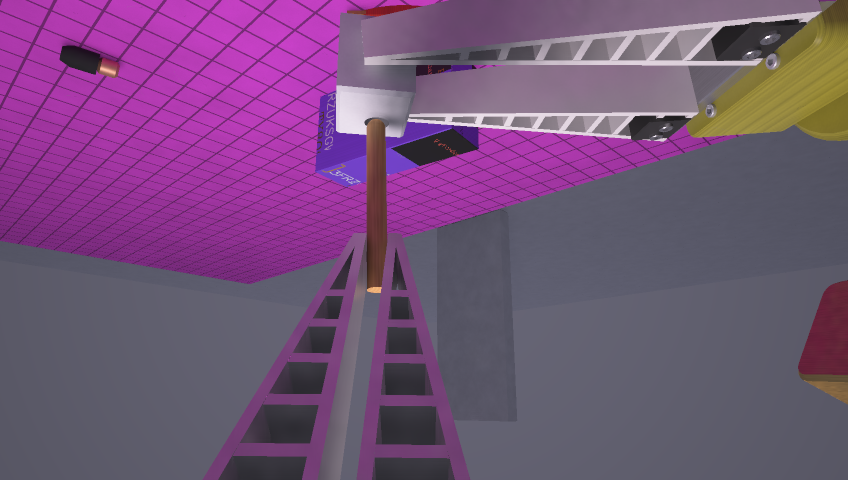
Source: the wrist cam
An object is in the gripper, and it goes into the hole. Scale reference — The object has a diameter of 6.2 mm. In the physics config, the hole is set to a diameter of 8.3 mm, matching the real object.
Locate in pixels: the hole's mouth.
(376, 123)
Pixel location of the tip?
(376, 120)
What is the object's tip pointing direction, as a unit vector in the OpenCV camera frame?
[-0.04, -0.93, 0.37]
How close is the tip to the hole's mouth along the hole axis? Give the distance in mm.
0.2 mm
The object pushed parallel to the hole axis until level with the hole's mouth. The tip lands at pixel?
(376, 120)
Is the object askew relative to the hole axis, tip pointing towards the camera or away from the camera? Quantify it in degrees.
Away, 7.5°
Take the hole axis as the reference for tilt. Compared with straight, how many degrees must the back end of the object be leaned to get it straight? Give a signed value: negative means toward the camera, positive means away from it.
+7.5°
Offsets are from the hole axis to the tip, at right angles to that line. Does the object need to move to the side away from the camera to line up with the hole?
Yes
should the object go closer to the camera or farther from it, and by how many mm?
farther from the camera, 2.3 mm
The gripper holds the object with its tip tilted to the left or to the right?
The tip is tilted to the left.
